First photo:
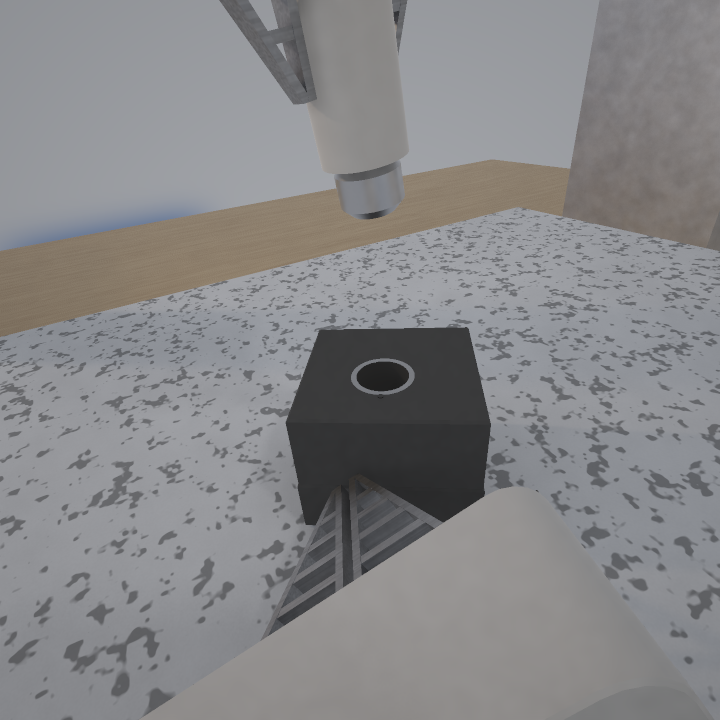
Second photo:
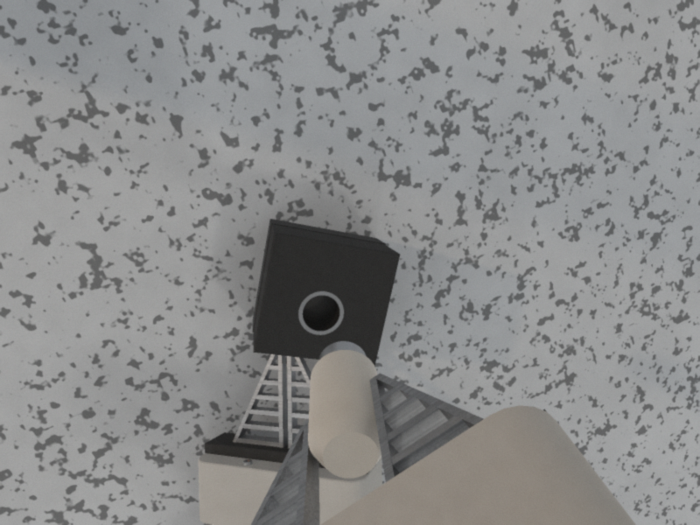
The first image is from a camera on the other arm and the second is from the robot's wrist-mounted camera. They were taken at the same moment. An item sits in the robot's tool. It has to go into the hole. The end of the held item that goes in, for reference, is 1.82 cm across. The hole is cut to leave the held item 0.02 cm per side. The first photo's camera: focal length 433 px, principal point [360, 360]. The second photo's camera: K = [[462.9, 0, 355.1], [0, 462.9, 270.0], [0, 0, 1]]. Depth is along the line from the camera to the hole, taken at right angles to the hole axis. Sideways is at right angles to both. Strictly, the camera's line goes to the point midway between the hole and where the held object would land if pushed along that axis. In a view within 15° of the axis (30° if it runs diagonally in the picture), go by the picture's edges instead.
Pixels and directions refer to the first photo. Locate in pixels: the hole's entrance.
[382, 375]
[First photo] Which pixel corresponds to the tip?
[374, 210]
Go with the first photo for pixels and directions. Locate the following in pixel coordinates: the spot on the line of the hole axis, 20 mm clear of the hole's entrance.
[379, 325]
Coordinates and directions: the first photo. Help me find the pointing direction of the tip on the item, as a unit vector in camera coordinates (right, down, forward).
[0.20, 0.76, 0.62]
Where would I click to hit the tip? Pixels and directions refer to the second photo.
[342, 359]
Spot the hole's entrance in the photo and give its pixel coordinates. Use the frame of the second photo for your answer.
[321, 313]
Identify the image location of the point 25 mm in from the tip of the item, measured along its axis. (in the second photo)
[345, 398]
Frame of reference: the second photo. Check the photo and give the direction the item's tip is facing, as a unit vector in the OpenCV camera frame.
[-0.07, -0.32, 0.94]
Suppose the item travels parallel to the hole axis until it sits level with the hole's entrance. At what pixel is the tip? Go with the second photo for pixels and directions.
[321, 313]
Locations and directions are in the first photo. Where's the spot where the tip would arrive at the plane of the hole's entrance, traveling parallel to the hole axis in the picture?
[383, 375]
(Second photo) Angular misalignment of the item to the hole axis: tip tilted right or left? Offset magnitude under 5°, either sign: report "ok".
right
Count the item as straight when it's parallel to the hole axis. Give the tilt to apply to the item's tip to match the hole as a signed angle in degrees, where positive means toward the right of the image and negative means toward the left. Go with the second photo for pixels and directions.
-9°
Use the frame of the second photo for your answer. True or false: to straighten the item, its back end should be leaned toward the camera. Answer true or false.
true
